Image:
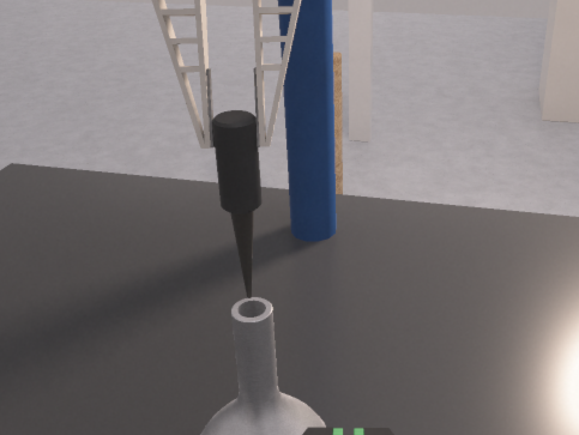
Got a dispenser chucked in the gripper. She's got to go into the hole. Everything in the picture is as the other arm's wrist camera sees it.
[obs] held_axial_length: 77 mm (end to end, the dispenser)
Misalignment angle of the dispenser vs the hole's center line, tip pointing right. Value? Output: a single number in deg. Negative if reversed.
0
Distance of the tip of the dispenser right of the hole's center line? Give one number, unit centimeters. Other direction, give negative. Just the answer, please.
-0.1
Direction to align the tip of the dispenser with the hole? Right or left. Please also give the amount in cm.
0.1 cm right
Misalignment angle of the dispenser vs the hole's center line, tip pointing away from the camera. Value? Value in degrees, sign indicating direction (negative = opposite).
0
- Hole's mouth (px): (251, 308)
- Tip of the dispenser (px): (249, 297)
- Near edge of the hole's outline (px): (252, 317)
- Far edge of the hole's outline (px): (251, 300)
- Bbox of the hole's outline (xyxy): [237, 300, 265, 317]
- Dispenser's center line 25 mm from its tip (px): (244, 243)
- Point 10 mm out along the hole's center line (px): (250, 288)
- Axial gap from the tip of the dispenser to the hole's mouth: 0.6 cm
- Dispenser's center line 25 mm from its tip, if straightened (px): (244, 243)
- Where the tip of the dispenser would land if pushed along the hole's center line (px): (250, 308)
